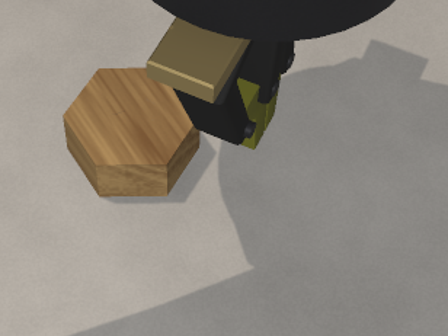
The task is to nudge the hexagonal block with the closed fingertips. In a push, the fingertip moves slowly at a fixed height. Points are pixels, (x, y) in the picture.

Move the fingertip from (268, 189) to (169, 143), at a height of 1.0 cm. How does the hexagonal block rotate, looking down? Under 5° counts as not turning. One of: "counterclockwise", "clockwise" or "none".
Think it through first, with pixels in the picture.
In the picture, it goes mostly left.
The center of mass is at (132, 131). Projected to the push's height, it's at (132, 126).
The push's line passes through the center of mass.
Pushing left, through the center of mass, slides it with almost no turn.
Answer: none
